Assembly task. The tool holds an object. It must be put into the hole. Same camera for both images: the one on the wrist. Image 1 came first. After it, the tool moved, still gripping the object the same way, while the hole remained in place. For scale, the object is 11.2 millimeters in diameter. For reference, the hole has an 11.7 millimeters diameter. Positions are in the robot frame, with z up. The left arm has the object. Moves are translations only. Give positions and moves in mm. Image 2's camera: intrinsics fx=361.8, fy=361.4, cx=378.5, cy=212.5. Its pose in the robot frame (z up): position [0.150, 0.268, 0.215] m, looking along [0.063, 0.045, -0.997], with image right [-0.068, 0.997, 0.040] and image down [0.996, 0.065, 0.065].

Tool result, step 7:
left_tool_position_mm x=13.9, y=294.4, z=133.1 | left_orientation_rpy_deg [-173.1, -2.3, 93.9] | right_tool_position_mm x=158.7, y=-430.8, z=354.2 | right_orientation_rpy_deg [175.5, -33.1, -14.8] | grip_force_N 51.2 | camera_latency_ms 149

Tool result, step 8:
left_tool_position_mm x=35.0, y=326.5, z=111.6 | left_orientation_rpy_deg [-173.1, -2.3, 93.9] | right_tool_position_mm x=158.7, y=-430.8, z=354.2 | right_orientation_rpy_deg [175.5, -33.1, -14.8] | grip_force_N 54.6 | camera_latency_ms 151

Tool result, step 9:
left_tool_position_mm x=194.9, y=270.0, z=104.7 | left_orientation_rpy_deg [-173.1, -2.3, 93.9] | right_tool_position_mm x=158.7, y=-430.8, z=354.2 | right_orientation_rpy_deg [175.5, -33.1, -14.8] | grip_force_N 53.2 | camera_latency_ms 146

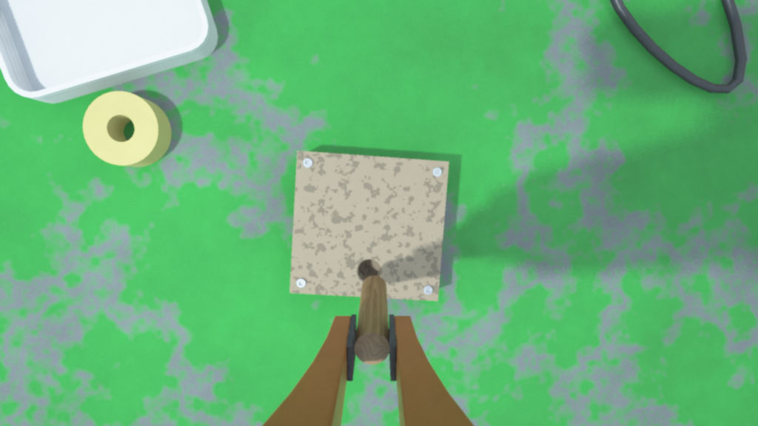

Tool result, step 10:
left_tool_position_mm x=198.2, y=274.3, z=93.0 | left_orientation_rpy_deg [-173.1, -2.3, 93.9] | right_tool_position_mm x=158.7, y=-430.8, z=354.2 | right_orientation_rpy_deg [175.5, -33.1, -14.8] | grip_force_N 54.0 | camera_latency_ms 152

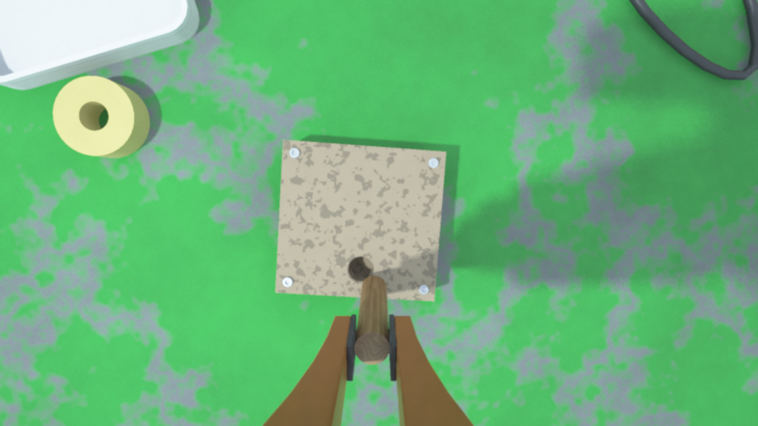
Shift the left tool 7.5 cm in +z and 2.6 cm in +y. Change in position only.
x=0.0, y=26.0, z=75.0
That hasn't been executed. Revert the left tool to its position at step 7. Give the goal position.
x=13.9, y=294.4, z=133.1
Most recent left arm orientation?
[-173.1, -2.3, 93.9]
